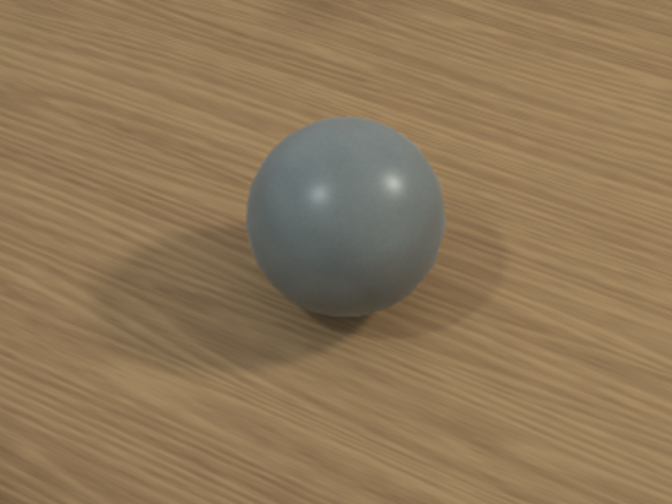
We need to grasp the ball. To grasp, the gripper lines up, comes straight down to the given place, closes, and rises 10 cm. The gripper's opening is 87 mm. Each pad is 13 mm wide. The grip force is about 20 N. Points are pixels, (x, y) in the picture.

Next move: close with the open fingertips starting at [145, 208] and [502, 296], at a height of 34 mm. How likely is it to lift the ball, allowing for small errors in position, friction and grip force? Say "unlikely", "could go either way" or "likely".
unlikely
